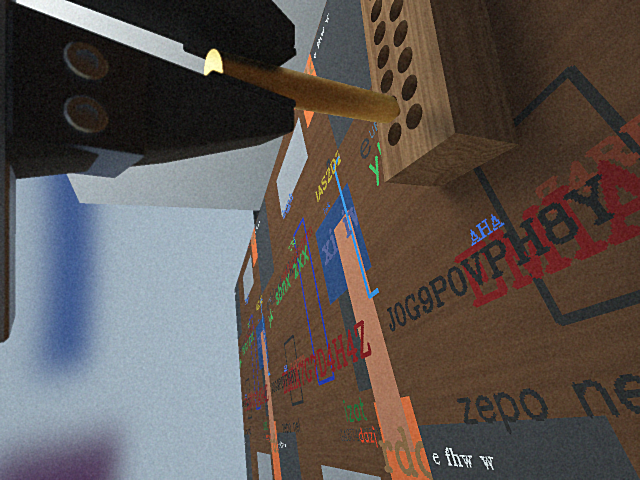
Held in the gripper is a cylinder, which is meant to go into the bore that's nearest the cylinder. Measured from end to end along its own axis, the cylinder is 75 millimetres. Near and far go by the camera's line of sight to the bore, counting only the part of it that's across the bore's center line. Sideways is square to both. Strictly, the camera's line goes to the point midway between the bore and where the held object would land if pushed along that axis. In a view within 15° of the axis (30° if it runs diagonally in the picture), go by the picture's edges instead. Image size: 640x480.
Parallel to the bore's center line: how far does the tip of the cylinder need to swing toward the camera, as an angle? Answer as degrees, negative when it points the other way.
21
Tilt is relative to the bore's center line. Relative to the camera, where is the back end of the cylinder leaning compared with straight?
Toward the camera
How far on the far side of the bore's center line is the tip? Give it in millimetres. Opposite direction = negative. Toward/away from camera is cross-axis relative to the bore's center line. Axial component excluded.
-1.3
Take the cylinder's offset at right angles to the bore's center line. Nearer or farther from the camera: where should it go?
farther
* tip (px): x=396, y=111
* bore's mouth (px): x=413, y=116
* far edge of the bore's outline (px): x=406, y=115
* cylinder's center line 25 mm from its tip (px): x=353, y=102
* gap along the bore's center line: 9.7 mm
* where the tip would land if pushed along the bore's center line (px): x=416, y=115
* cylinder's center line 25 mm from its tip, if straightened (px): x=339, y=100
